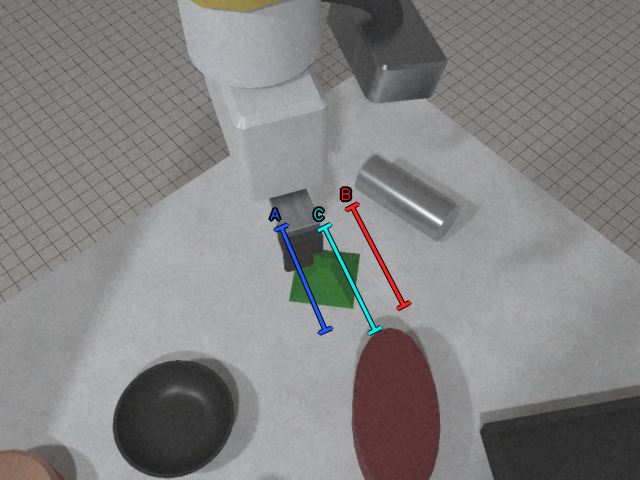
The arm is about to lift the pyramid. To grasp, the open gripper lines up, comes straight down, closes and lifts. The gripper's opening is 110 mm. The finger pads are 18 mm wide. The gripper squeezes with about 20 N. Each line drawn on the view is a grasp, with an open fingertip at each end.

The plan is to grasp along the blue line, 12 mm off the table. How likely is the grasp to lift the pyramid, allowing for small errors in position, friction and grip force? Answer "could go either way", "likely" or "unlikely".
unlikely
